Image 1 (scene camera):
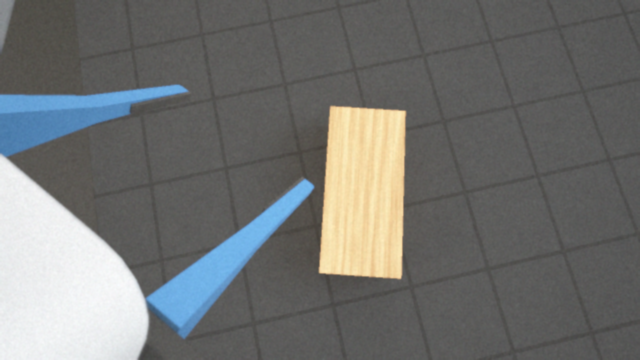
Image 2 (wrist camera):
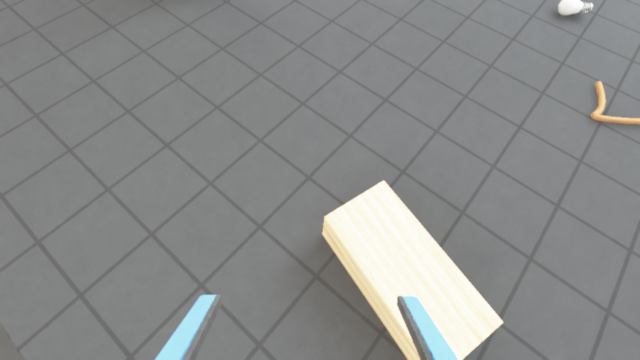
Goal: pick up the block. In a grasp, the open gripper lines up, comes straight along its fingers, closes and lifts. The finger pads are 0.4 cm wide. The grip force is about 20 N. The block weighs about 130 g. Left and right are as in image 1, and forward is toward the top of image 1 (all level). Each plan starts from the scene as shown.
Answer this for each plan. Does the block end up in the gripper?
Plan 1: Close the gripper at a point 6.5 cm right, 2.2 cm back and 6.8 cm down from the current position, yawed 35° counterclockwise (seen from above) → Yes.
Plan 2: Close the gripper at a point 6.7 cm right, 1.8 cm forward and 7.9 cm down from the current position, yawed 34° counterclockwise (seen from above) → Yes.
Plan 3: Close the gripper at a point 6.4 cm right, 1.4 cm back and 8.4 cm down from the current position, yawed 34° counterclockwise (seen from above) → Yes.
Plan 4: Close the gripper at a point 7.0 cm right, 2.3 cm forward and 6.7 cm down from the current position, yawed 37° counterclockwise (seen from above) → Yes.
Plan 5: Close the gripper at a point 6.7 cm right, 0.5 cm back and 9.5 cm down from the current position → No.
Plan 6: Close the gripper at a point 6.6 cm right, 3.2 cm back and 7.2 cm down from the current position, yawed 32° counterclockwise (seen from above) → Yes.
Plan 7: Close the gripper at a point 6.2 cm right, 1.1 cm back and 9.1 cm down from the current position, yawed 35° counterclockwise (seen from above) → Yes.
